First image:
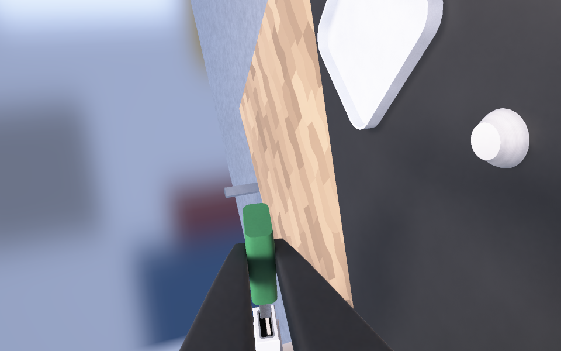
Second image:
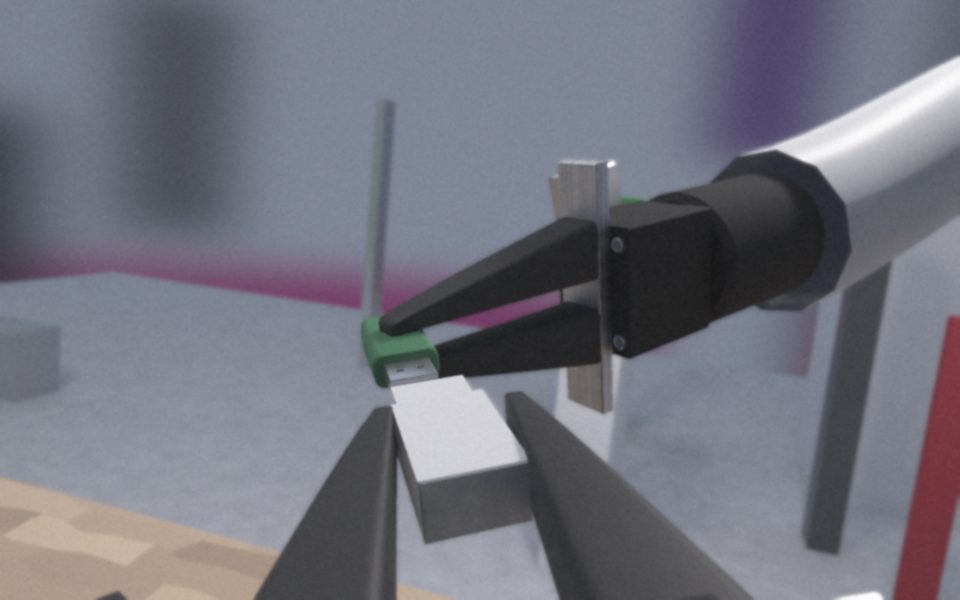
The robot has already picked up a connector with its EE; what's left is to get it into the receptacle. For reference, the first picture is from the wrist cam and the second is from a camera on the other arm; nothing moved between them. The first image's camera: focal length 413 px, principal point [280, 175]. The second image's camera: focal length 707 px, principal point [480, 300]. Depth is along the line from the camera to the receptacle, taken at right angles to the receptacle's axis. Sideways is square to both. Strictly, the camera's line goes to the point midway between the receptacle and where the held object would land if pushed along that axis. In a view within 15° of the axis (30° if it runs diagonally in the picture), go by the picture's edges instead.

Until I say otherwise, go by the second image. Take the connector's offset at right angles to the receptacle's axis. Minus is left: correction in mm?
1 mm
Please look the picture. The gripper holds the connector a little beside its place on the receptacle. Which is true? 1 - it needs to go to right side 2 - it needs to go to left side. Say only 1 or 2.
1
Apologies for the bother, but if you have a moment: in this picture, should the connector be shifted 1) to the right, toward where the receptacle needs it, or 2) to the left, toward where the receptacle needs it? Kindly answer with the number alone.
1
